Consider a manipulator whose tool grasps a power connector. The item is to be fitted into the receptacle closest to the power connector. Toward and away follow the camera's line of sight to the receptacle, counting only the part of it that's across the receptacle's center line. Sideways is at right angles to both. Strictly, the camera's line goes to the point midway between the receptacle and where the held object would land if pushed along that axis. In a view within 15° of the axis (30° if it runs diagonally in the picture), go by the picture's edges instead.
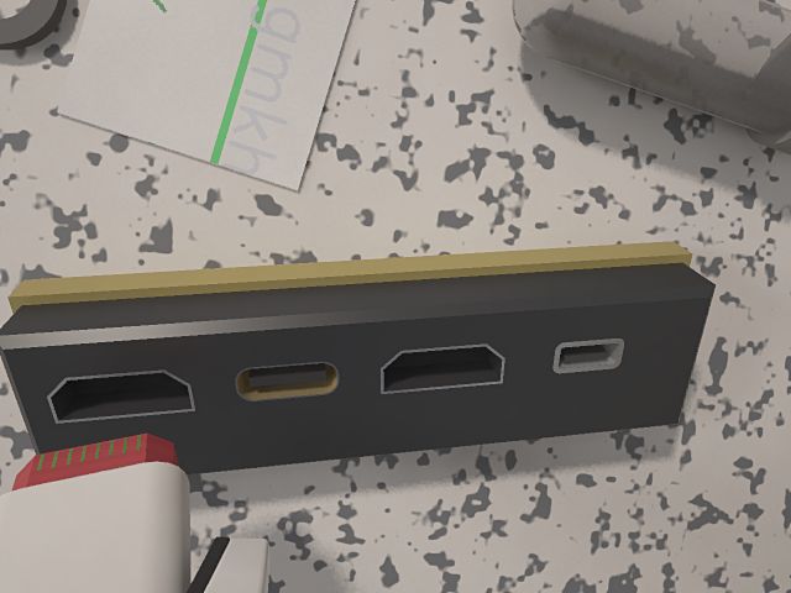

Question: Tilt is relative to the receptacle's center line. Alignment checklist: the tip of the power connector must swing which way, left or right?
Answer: right
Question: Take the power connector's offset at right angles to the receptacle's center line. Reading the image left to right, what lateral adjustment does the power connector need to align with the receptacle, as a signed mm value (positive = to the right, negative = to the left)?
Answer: -1.0 mm
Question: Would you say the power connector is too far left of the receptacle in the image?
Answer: No
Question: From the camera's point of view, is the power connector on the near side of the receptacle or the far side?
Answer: The far side.
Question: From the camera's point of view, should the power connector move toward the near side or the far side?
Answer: Toward the near side.
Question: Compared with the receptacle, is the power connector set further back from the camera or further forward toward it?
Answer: Further back
